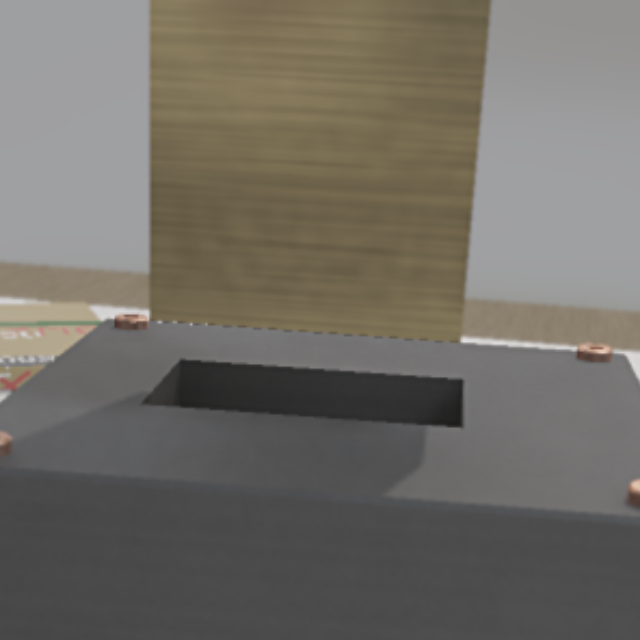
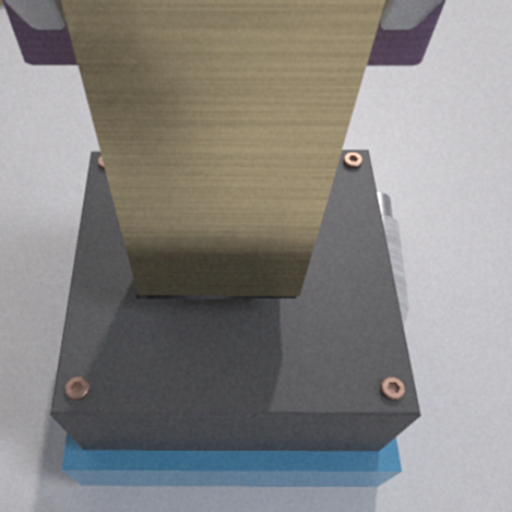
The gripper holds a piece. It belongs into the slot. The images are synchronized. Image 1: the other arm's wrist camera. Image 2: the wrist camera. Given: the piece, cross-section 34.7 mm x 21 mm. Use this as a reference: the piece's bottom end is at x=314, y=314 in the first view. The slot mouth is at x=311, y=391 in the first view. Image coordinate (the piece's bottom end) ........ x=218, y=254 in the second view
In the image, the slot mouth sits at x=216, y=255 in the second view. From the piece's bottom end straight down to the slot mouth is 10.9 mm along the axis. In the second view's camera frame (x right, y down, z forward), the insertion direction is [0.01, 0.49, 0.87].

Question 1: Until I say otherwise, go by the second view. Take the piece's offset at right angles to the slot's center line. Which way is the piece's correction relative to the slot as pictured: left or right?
Left
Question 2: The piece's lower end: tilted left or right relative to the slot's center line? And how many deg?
0°
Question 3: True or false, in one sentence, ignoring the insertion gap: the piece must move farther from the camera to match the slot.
True, it must move farther from the camera.
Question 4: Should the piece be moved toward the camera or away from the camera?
away from the camera
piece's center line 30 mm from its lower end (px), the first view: x=327, y=37
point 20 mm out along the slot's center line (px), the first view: x=319, y=226
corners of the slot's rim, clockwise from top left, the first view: x=180, y=359, x=463, y=379, x=463, y=428, x=140, y=404
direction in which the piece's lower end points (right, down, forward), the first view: [-0.05, 0.92, 0.38]
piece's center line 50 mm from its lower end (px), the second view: x=221, y=57
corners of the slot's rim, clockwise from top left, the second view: x=143, y=217, x=289, y=216, x=296, y=298, x=136, y=298
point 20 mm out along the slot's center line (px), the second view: x=216, y=204
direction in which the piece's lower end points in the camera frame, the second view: [0.01, 0.49, 0.87]
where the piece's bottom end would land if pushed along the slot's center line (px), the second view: x=218, y=279
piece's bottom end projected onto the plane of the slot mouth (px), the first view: x=310, y=405
